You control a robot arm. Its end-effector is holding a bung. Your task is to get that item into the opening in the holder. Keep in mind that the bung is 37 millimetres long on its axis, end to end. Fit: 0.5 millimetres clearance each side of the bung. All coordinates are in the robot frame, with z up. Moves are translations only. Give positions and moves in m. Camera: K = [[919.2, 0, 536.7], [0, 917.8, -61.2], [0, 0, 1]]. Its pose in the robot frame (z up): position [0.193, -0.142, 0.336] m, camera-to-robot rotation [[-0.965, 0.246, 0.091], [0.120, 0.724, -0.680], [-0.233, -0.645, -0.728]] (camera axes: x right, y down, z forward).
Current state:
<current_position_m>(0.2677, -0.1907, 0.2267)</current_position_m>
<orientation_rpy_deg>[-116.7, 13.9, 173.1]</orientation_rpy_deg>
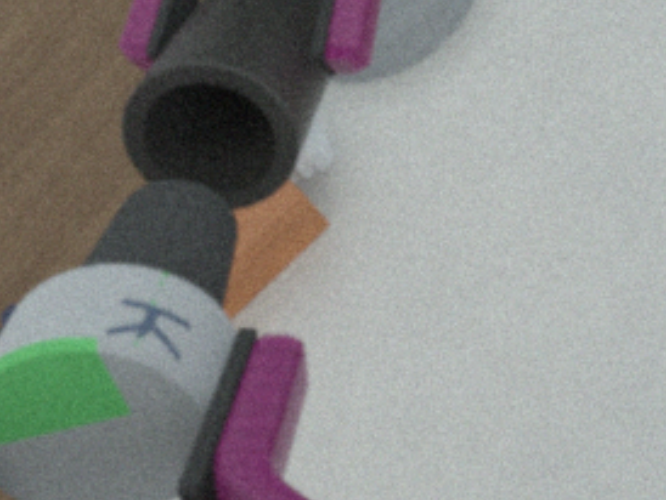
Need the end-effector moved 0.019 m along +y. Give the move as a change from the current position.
(0.0000, 0.0190, 0.0000)

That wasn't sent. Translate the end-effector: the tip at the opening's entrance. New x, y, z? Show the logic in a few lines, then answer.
Now at (0.2677, -0.1907, 0.2267)
Move by (-0.0037, -0.0143, 0.0006)
x: 0.2677 - 0.0037 = 0.2640
y: -0.1907 - 0.0143 = -0.2050
z: 0.2267 + 0.0006 = 0.2273
So: (0.2640, -0.2050, 0.2273)
